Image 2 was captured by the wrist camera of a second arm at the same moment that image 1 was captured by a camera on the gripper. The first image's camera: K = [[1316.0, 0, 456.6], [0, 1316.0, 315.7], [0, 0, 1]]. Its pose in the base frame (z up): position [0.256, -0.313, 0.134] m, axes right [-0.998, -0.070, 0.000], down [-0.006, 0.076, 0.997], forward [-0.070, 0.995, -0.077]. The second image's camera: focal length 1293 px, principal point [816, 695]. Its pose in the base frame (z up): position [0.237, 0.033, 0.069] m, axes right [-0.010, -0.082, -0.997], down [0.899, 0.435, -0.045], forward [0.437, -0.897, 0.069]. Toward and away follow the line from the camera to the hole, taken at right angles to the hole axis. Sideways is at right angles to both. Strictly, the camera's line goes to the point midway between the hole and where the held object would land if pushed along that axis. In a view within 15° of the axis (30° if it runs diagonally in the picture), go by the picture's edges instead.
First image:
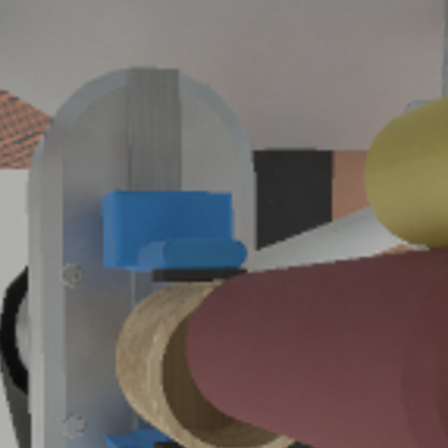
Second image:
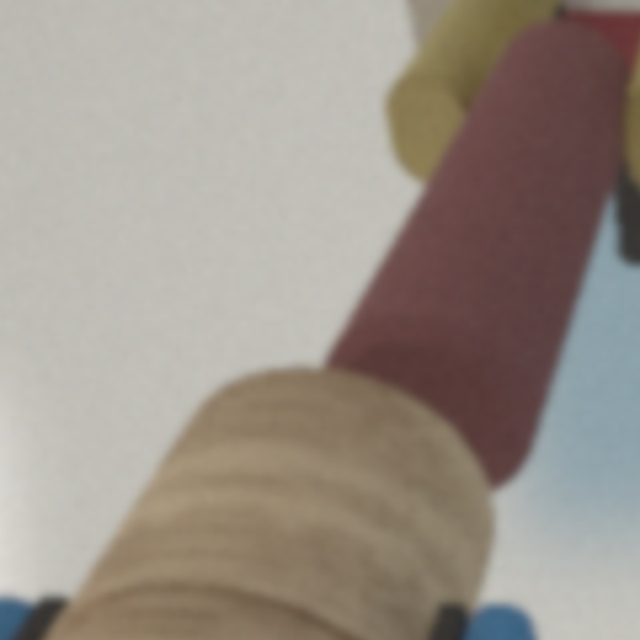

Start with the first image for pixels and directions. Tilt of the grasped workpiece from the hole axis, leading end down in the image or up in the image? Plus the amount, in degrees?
Down, 1°
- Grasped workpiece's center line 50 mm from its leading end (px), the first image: [350, 356]
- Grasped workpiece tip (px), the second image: [424, 423]
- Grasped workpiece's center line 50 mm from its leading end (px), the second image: [507, 231]
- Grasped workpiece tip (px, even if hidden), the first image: [259, 346]
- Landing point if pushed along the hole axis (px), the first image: [239, 342]
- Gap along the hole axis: 15.6 mm
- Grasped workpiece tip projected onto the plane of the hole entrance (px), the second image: [391, 504]
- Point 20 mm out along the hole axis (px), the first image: [267, 380]
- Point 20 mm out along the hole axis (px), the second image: [387, 400]
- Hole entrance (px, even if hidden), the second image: [341, 503]
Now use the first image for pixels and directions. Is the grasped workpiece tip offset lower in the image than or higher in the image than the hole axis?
Higher
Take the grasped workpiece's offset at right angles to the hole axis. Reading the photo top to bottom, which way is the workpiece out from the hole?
Toward the top
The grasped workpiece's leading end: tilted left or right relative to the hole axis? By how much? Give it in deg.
0°
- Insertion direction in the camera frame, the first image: [-0.36, -0.02, 0.93]
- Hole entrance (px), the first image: [240, 372]
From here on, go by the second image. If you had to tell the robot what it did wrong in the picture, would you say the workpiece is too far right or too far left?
I'd say it's too far right.
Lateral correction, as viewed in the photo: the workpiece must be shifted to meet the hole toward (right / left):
Left
